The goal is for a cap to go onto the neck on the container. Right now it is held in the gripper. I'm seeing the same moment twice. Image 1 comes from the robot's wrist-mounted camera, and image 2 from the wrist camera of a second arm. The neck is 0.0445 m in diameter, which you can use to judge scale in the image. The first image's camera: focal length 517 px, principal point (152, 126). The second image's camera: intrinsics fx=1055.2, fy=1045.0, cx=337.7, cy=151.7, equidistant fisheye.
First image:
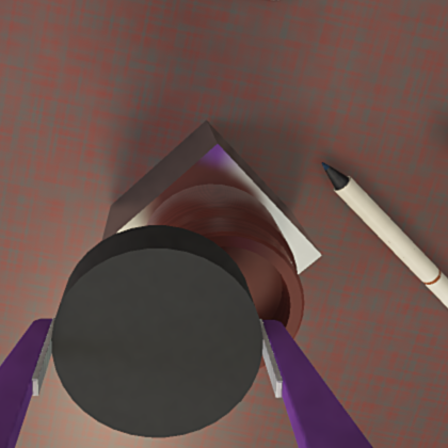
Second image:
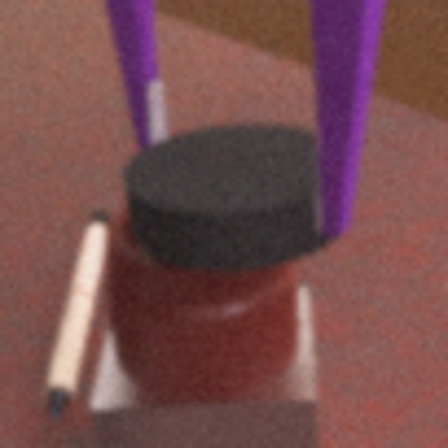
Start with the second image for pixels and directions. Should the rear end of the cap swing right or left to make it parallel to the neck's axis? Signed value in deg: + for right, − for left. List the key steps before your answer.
Leading end at (239, 219)
10 mm back along its center line: (236, 179)
If it were straight, that would be at (236, 179)
The difference has a component of 0.4 px left
At about 4.52 px/mm, that's 0.4 / 4.52 = 0.1 mm
Its rear end leans asin(0.1 / 10) = 1° that way, so its leading end points right
Final answer: 1
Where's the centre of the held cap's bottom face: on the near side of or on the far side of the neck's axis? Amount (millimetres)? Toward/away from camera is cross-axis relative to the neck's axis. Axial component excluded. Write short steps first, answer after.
The second image: leading end at (239, 219), neck at (195, 222)
The first image: leading end at (156, 314), neck at (223, 308)
Let g be the gap along the axis, d the offset away from the second image's camera, and s the offset to the right in the second image
s ≈ 10.4 mm
In the second image it looks -0.2 mm out along the axis: 0.9 g + 0.44 d - 0.01 s = -0.2
In the first image it looks -17.2 mm across the axis (right is positive): 0.56 d - 0.83 s = -17.2
Solving: g = 7.4 mm, d = -15.3 mm
Final answer: Near side, 15.3 mm
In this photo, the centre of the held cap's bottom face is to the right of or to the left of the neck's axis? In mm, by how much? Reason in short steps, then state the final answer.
Leading end at (239, 219), neck at (195, 222)
Gap along the axis ≈ 7.4 mm
Pushed straight on, it lands at (241, 247)
Its miss has a component of 44.3 px right
Scale that way ≈ 4.26 px/mm
Offset = 44.3 / 4.26 = 10.4 mm
Final answer: Right, 10.4 mm
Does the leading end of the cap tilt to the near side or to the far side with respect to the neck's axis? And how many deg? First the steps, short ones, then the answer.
If it were straight, the cap would be seen about 64° from end-on
It's seen about 64° from end-on
Its rear end leans 64 - 64 = 0°
Final answer: 0°
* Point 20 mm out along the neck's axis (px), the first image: (234, 355)
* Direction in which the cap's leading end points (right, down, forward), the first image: [0.00, -0.20, 0.98]
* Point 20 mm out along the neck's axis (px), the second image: (188, 146)
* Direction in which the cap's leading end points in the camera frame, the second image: [0.04, 0.92, 0.39]
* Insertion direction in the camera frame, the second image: [0.03, 0.92, 0.38]
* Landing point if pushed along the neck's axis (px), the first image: (156, 298)
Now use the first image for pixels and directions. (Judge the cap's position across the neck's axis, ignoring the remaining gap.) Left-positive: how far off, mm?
17.9 mm
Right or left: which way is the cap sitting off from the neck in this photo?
left
